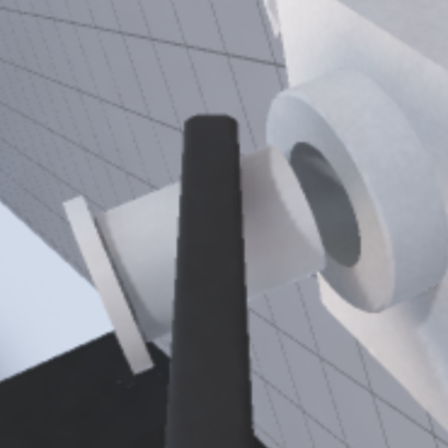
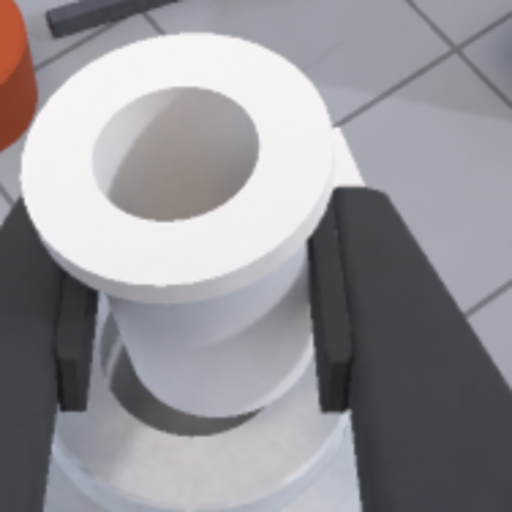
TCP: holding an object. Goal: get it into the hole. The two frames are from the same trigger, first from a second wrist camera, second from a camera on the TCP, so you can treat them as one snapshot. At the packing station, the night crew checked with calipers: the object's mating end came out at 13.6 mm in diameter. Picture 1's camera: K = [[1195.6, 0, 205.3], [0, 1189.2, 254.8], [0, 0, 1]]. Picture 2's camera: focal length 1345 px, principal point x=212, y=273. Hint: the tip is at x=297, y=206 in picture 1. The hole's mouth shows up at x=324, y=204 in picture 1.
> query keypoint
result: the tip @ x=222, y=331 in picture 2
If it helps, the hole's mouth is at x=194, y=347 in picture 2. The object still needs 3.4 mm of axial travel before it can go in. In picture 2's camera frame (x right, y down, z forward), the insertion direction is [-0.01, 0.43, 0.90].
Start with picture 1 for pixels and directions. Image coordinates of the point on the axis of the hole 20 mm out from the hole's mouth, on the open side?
x=147, y=282

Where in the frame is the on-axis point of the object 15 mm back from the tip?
x=157, y=264

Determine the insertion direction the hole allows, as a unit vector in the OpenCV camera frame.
[0.88, -0.39, 0.25]

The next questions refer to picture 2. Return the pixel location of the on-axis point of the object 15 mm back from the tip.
x=190, y=212

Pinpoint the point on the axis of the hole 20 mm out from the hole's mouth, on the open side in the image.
x=193, y=221

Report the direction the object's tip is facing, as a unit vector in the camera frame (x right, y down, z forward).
[0.13, 0.53, 0.84]

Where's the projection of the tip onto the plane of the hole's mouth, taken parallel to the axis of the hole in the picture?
x=221, y=349

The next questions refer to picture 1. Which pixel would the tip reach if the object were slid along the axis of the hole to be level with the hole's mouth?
x=326, y=193

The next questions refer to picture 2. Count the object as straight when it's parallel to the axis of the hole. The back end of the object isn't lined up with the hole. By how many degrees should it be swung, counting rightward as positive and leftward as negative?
+8°

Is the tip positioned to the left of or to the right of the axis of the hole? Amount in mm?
2.0 mm right

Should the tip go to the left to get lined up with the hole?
yes

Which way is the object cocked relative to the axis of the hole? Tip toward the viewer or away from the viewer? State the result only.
toward

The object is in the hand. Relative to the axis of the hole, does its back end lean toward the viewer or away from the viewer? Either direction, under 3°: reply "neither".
away
